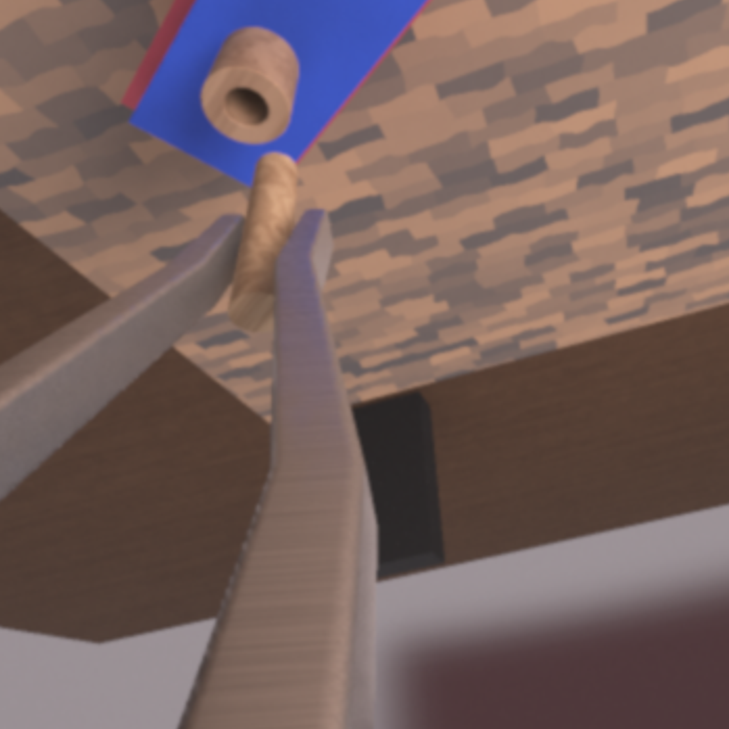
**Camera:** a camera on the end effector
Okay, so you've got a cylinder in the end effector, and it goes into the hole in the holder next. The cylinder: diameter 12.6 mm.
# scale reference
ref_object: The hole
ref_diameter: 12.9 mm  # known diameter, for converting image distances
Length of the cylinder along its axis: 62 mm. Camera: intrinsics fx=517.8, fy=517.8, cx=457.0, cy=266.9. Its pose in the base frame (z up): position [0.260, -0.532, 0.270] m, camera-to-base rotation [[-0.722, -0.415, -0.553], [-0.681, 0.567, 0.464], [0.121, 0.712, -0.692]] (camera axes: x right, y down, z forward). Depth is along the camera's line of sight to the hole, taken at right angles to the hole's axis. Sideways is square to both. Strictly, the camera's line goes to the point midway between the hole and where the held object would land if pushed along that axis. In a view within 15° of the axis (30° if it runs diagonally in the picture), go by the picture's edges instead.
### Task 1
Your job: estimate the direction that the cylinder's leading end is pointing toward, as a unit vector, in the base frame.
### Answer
[0.00, 0.11, -0.99]

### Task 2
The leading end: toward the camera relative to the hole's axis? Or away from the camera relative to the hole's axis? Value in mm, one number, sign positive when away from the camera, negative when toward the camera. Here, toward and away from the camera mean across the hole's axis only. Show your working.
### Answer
Leading end at (276, 170), hole at (246, 108)
Gap along the axis ≈ 13.0 mm
Pushed straight in, it lands at (281, 147)
Its miss has a component of 27.0 px away from the camera
Scale that way ≈ 2.67 px/mm
Offset = 27.0 / 2.67 = 10.1 mm
So: +10.1

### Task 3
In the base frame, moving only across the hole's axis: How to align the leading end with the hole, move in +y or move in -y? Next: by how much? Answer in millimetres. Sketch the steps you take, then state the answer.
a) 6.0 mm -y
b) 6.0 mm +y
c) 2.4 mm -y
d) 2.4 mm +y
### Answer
Move right ≈ -12.8 mm, along [-0.96, -0.29, 0.00]
Move away from the camera ≈ -10.1 mm, along [-0.29, 0.96, 0.00]
y: -12.8 × -0.29 + -10.1 × 0.96 = -6.0 mm
So: a

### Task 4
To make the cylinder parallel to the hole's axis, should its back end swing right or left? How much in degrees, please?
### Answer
left, 2 degrees

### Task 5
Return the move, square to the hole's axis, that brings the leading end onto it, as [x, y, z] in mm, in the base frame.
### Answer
[15.2, -5.9, 0.0]

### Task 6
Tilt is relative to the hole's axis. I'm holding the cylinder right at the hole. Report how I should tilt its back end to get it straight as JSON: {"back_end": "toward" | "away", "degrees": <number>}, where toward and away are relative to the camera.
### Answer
{"back_end": "away", "degrees": 6}

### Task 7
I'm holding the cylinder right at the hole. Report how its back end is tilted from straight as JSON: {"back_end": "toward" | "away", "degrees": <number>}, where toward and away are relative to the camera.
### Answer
{"back_end": "toward", "degrees": 6}

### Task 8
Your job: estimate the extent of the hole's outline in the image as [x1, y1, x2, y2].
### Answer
[224, 88, 268, 126]

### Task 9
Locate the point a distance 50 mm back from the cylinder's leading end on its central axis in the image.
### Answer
(262, 276)

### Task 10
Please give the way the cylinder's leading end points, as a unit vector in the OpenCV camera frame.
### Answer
[-0.19, -0.65, 0.74]

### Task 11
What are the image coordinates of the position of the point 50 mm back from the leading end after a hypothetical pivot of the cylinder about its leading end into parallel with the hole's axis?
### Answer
(252, 289)

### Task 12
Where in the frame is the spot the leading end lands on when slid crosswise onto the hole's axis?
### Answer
(239, 130)

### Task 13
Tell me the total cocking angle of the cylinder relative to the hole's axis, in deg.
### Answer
6 degrees
